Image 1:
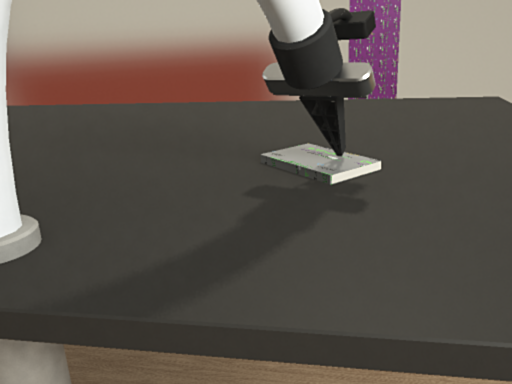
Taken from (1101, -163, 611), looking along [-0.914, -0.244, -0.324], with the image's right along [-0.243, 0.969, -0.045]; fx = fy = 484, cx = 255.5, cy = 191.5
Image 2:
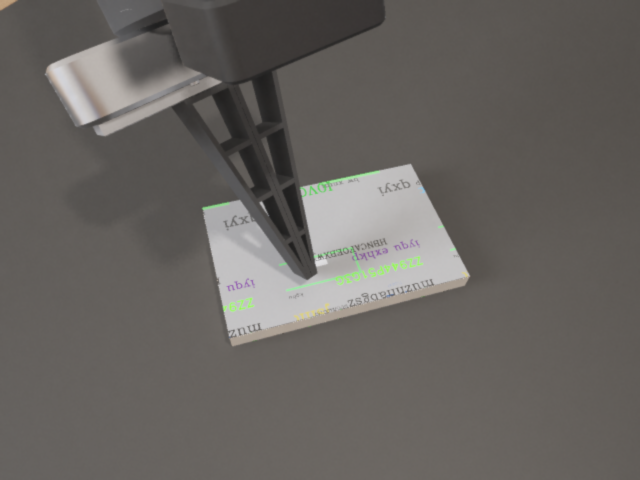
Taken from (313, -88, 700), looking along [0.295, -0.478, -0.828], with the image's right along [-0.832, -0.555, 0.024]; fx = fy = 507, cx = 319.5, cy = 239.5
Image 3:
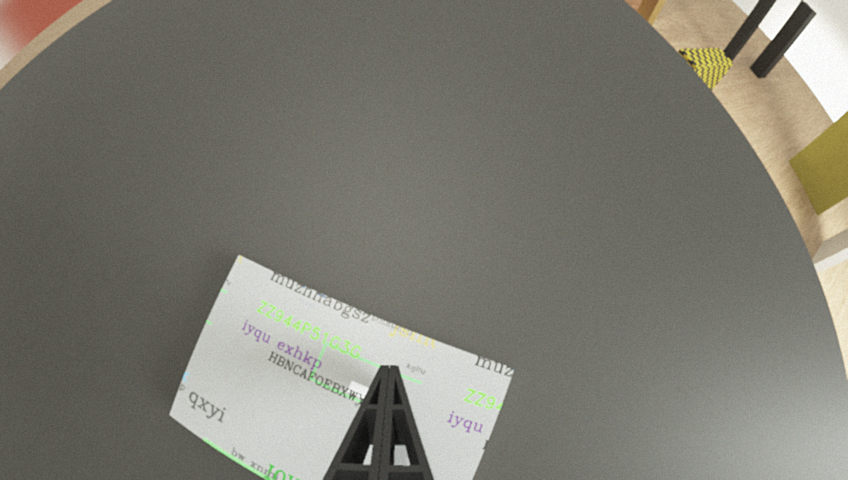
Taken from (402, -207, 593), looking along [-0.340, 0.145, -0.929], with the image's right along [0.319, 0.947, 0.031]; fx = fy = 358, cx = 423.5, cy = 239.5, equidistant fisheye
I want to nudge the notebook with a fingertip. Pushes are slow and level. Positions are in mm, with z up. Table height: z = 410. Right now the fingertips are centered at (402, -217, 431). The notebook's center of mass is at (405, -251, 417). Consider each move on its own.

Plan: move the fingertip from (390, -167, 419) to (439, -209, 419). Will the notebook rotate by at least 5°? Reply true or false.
true

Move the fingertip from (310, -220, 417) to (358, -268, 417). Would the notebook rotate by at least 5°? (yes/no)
yes

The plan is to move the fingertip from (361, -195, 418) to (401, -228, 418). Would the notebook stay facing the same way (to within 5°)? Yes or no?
No

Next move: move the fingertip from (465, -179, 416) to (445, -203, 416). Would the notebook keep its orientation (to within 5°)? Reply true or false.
true

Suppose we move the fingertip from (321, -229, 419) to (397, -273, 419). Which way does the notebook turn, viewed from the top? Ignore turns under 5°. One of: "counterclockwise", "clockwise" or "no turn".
counterclockwise

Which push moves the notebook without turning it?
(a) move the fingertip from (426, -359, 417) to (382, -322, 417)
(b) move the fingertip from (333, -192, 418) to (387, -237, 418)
(b)
